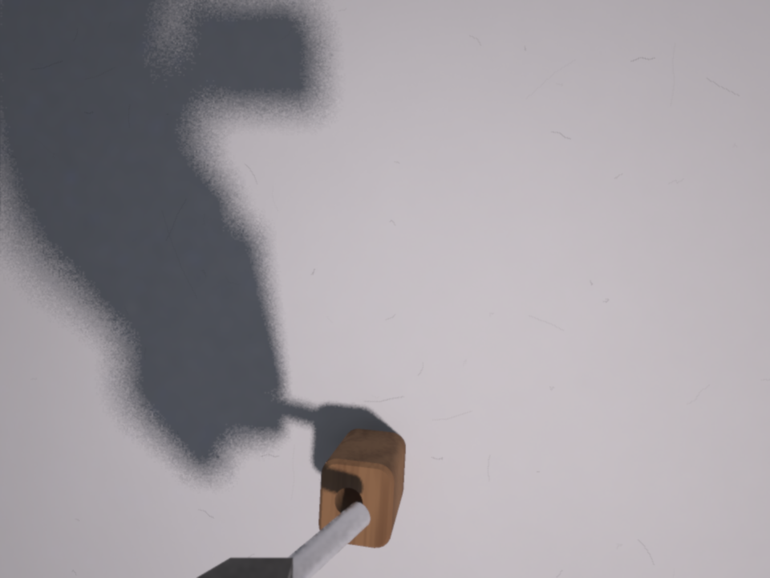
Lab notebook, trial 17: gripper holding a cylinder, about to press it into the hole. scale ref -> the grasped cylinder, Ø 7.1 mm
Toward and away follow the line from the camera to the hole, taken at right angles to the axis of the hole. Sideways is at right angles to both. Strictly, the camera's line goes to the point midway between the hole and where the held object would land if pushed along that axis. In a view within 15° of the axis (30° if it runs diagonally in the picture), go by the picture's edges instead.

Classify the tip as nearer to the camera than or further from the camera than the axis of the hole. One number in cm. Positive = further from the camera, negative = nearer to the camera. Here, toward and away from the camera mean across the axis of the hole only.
-0.43
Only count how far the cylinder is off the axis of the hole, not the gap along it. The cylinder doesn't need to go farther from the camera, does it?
Yes, it does.
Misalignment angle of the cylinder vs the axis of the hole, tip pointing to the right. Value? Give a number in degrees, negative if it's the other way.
+18
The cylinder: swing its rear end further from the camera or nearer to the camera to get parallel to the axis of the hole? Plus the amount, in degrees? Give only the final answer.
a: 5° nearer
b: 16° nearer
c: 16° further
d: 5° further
b
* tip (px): x=361, y=513
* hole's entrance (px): x=348, y=502
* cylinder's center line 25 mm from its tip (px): x=301, y=565
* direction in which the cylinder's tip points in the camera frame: [0.54, -0.10, 0.84]
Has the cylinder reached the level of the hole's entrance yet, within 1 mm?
no
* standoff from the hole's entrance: 1.02 cm
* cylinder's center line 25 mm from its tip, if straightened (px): x=338, y=564
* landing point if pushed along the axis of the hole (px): x=368, y=497
